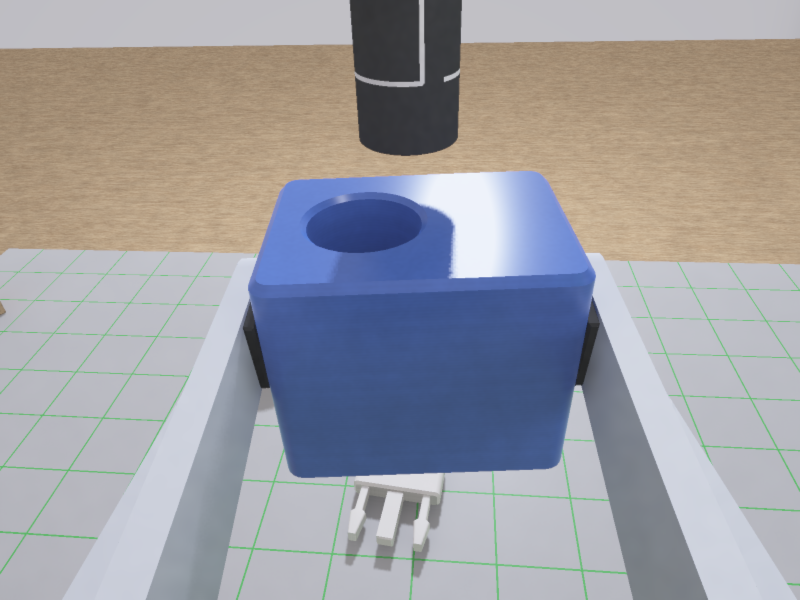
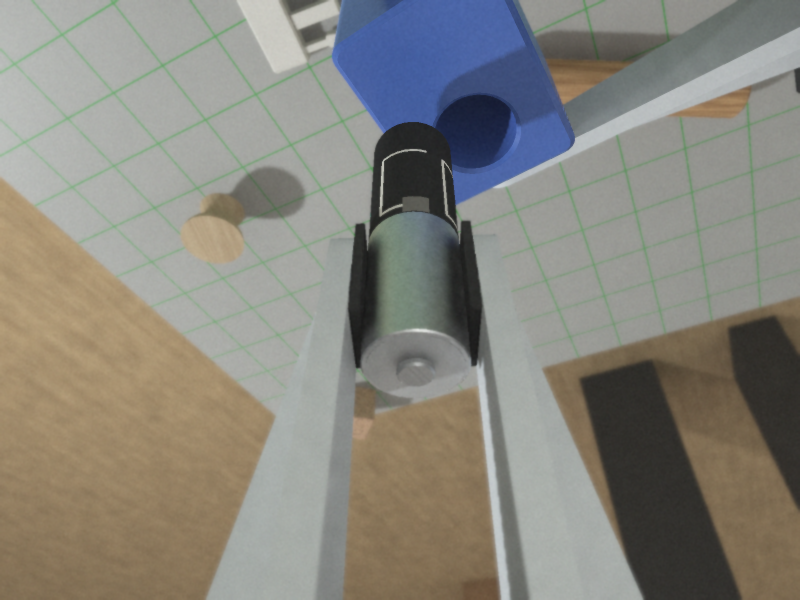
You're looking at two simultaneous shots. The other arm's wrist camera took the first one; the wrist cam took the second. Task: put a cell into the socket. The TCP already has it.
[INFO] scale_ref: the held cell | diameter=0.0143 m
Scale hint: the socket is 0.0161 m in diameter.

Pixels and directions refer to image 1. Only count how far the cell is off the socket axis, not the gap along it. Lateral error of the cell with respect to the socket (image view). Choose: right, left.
Right
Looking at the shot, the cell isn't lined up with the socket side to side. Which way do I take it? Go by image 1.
Left
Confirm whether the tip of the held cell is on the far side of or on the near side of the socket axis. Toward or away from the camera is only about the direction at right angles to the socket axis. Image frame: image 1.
Far side
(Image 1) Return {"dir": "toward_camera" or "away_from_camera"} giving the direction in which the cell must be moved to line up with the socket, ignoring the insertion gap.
{"dir": "toward_camera"}
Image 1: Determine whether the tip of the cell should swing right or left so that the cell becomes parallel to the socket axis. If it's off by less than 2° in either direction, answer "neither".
neither
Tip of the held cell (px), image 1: (408, 138)
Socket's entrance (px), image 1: (363, 219)
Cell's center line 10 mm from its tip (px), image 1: (407, 66)
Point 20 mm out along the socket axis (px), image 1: (351, 68)
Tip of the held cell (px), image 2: (412, 155)
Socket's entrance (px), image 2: (475, 135)
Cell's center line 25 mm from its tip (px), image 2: (413, 242)
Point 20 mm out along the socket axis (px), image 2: (485, 196)
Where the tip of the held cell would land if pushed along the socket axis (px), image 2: (411, 135)
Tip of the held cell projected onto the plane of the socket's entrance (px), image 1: (409, 185)
